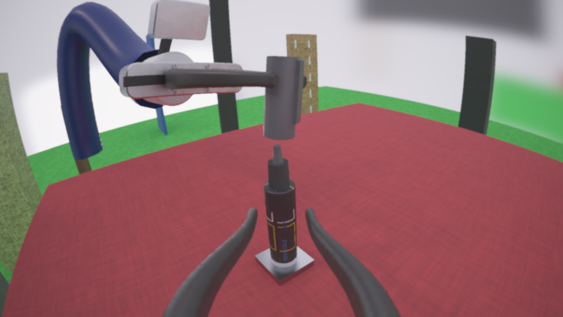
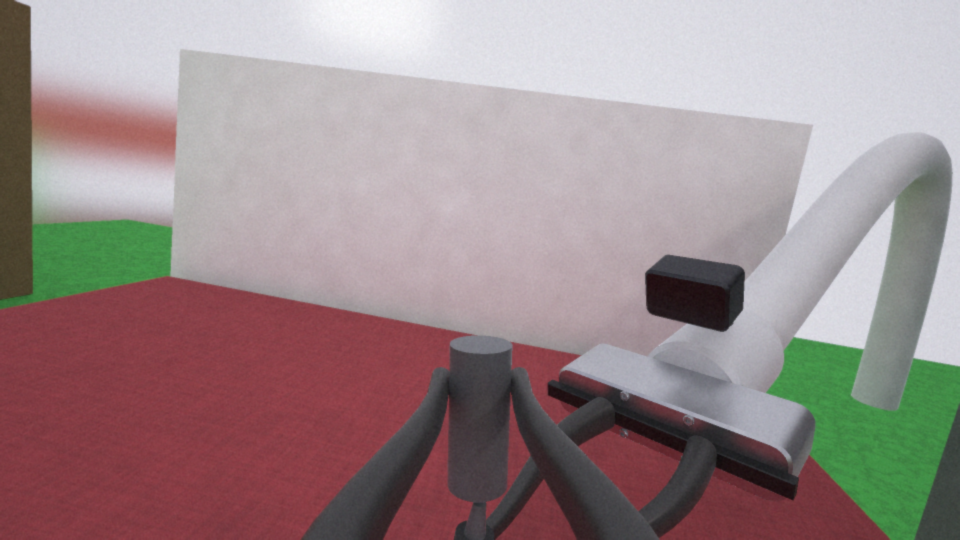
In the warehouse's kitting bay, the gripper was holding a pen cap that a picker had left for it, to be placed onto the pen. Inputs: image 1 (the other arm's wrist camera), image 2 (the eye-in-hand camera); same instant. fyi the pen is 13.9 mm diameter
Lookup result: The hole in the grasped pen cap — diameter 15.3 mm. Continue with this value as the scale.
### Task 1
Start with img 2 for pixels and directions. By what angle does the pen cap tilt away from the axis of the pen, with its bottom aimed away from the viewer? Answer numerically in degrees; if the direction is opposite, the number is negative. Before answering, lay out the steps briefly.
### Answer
If it were straight, the pen cap would be seen about 57° from end-on
It's seen about 58° from end-on
Its top leans 58 - 57 = 1° away from the viewer, so its bottom points toward the viewer
So: -1
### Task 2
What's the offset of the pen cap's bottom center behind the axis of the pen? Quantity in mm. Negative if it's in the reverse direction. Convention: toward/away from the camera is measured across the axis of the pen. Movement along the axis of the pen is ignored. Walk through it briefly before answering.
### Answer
Img 2: bottom at x=477, y=484, pen at x=479, y=503
Img 1: bottom at x=279, y=135, pen at x=276, y=145
Let g be the gap along the axis, d the offset away from img 2's camera, and s the offset to the right in img 2
s ≈ -1.7 mm
In img 2 it looks 4.9 mm out along the axis: 0.82 g + 0.57 d = 4.9
In img 1 it looks 5.5 mm out along the axis: 0.94 g - 0.28 d - 0.21 s = 5.5
Solving: g = 5.6 mm, d = 0.5 mm
So: 0.5
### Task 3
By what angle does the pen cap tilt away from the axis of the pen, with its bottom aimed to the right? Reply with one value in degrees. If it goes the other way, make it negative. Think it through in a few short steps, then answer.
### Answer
Bottom at x=477, y=484
30 mm back along its center line: x=479, y=393
If it were straight, that would be at x=491, y=395
The difference has a component of 12.0 px to the left
At about 3.3 px/mm, that's 12.0 / 3.3 = 3.6 mm
Its top leans asin(3.6 / 30) = 7° that way, so its bottom points to the right
So: 7
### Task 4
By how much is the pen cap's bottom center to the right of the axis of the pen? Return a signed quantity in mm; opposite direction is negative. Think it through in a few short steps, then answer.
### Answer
Bottom at x=477, y=484, pen at x=479, y=503
Gap along the axis ≈ 5.6 mm
Pushed straight on, it lands at x=474, y=501
Its miss has a component of 5.3 px to the left
Scale that way ≈ 3.2 px/mm
Offset = 5.3 / 3.2 = 1.7 mm
So: -1.7
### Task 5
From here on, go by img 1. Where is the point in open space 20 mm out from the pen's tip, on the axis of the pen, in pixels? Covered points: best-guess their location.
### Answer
x=274, y=112
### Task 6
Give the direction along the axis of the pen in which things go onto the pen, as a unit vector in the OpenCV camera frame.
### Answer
[0.05, 0.92, 0.40]
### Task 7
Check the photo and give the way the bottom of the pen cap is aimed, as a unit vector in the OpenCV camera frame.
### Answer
[-0.05, 0.94, 0.34]
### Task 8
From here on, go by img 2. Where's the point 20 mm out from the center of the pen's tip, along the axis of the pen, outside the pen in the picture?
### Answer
x=489, y=444
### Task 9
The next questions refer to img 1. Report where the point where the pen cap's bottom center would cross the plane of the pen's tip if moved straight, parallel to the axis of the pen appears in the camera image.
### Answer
x=279, y=144
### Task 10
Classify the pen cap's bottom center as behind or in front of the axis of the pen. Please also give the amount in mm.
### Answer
0.6 mm behind
